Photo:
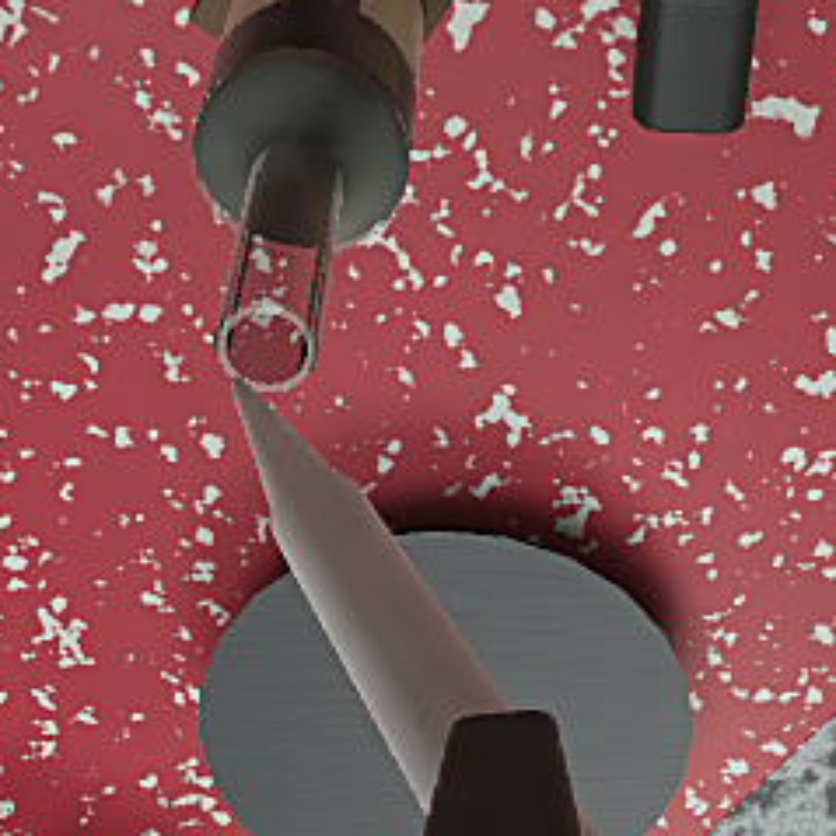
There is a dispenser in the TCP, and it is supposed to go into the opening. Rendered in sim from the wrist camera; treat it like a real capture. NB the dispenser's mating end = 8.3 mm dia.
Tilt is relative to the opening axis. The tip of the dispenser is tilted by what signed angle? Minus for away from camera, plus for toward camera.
-17°
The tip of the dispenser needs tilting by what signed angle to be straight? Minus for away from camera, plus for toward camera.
+17°
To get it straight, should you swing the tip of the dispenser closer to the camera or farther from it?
closer
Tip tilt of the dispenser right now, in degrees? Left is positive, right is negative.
+13°
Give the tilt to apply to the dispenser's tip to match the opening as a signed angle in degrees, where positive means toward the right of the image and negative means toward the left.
+13°
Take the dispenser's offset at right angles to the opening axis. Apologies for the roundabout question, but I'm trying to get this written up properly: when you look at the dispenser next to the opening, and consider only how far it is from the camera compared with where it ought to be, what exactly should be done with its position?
Move it farther from the camera
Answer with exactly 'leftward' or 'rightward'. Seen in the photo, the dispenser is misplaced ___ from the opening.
leftward
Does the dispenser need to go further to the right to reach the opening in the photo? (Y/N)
Y
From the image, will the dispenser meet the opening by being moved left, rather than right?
No
